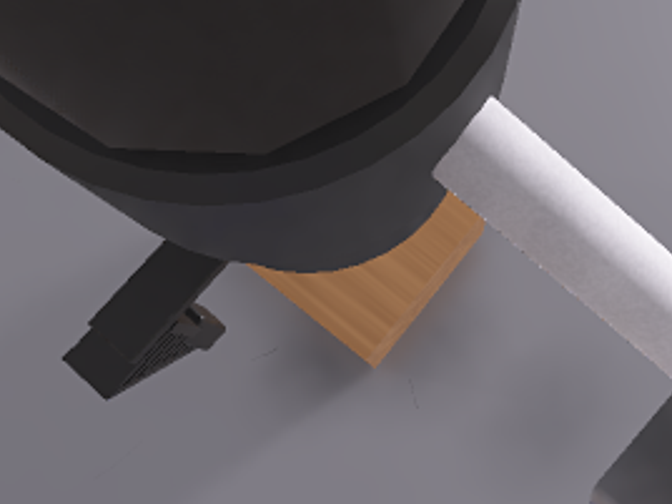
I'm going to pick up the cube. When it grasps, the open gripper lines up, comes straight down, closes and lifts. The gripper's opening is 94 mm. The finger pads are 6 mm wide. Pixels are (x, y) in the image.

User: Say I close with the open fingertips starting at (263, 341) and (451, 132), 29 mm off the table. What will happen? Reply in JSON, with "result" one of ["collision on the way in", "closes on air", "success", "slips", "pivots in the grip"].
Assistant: {"result": "success"}
